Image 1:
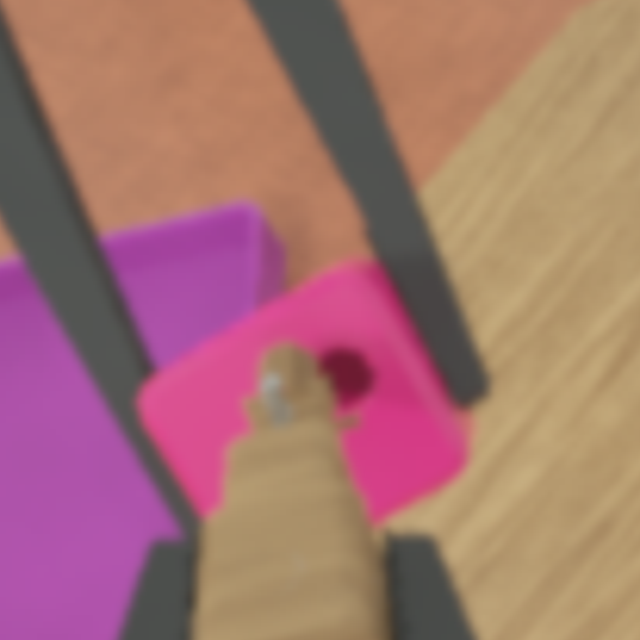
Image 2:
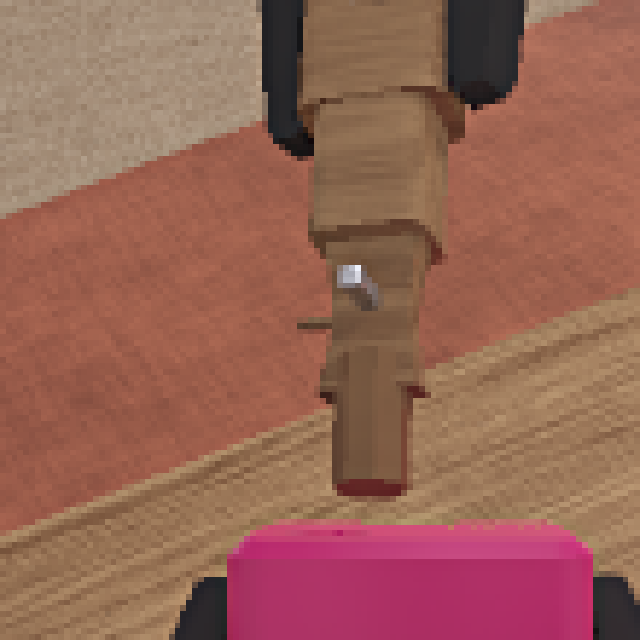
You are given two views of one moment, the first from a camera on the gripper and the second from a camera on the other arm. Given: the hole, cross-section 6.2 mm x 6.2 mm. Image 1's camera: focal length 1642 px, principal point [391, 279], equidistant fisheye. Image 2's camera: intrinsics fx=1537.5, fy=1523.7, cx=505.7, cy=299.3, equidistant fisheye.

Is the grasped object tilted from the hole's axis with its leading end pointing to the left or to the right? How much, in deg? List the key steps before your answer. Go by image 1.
Leading end at [288, 368]
30 mm back along its center line: [292, 524]
If it were straight, that would be at [232, 426]
The difference has a component of 54.5 px to the right
At about 11.88 px/mm, that's 54.5 / 11.88 = 4.6 mm
Its back end leans asin(4.6 / 30) = 9° that way, so its leading end points to the left
So: left, 9°
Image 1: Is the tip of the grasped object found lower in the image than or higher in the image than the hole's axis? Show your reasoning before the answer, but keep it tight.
Leading end at [288, 368], hole at [343, 378]
Gap along the axis ≈ 3.6 mm
Pushed straight in, it lands at [293, 362]
Its miss has a component of 15.5 px toward the top of the picture
Scale that way ≈ 9.66 px/mm
Offset = 15.5 / 9.66 = 1.6 mm
So: higher
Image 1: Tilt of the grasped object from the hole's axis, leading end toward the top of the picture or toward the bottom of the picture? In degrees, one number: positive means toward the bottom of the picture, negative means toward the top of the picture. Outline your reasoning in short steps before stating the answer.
Leading end at [288, 368]
30 mm back along its center line: [292, 524]
If it were straight, that would be at [232, 426]
The difference has a component of 100.3 px toward the bottom of the picture
At about 11.71 px/mm, that's 100.3 / 11.71 = 8.6 mm
Its back end leans asin(8.6 / 30) = 17° that way, so its leading end points toward the top of the picture
So: -17
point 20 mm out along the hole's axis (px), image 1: [316, 415]
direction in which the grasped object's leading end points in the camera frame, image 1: [-0.07, -0.39, 0.92]
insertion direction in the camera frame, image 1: [0.09, -0.11, 0.99]
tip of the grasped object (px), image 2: [370, 489]
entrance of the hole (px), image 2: [328, 532]
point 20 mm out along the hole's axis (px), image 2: [329, 288]
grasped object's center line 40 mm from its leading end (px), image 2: [384, 60]
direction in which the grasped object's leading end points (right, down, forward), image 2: [0.01, 0.91, -0.41]
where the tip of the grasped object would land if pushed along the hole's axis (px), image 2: [370, 535]
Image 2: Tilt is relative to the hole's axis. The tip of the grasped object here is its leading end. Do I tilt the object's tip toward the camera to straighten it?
No.
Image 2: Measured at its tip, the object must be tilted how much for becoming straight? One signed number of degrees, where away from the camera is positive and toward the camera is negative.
+19°
